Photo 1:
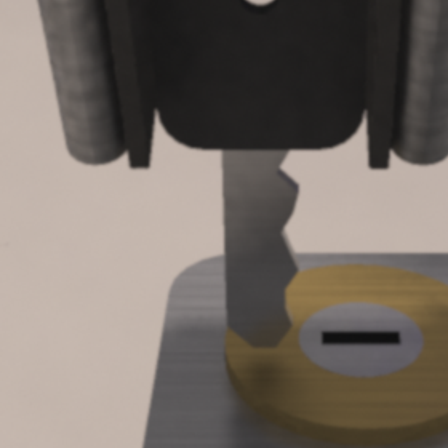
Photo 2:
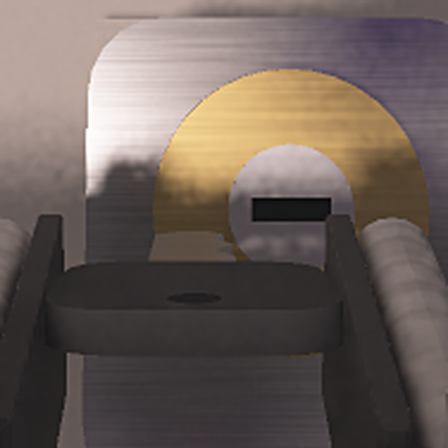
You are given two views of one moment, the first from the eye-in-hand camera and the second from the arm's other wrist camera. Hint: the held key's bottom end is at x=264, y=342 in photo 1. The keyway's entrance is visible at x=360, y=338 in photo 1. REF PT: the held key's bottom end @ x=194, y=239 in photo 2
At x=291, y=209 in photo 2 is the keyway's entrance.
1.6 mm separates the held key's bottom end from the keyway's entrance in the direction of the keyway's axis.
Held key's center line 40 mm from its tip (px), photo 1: x=260, y=17
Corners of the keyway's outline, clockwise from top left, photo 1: x=321, y=331, x=399, y=331, x=401, y=345, x=321, y=345
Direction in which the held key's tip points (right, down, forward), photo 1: [0.01, 0.92, 0.39]
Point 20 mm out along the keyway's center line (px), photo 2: x=310, y=231
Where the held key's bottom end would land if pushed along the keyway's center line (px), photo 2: x=194, y=238
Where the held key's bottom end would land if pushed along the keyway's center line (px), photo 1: x=264, y=354
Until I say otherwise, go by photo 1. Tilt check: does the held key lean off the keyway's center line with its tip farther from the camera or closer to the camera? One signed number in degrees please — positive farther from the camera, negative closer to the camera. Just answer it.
0
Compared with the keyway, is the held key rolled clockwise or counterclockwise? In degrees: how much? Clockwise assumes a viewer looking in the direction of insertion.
0°
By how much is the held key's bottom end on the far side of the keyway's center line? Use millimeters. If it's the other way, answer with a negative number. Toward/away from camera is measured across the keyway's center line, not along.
-3
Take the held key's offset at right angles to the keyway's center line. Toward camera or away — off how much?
3 mm toward the camera.
